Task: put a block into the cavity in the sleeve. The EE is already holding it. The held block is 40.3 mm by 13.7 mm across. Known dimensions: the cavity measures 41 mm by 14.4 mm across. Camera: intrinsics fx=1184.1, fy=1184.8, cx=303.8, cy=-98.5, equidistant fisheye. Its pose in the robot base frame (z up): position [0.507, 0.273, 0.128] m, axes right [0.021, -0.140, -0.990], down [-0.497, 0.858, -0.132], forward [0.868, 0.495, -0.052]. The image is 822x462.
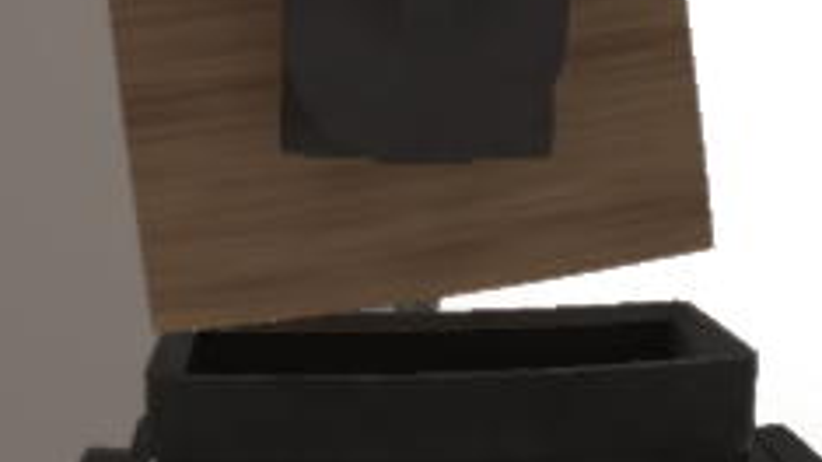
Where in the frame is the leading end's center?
(431, 278)
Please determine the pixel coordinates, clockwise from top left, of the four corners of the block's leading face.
(174, 291), (661, 220), (716, 250), (153, 334)
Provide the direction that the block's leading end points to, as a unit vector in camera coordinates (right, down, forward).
[0.13, 0.99, -0.10]
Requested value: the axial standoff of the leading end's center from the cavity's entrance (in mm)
6 mm
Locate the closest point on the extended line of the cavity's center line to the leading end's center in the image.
(449, 265)
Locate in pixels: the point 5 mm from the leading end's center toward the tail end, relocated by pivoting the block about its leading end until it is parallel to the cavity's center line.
(431, 213)
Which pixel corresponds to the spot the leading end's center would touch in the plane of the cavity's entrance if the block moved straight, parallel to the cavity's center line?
(429, 356)
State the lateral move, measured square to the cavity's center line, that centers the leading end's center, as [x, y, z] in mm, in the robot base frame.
[3.5, 2.1, -2.1]
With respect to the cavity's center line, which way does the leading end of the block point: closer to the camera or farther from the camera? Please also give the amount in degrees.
0°
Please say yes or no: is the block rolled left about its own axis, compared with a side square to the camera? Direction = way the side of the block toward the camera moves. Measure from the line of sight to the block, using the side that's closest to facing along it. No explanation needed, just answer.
no
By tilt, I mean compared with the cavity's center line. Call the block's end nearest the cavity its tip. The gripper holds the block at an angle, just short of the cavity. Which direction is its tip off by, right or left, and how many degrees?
Right, 7 degrees
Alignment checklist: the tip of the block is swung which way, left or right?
right
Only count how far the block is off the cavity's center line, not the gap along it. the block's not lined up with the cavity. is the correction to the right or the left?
to the right
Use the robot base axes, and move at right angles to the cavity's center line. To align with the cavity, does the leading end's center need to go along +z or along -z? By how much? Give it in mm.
-z, 2 mm
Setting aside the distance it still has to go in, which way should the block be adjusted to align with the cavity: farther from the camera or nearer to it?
Farther
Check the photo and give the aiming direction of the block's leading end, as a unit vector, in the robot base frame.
[-0.58, 0.78, -0.25]
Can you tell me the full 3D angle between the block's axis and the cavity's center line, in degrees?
7°
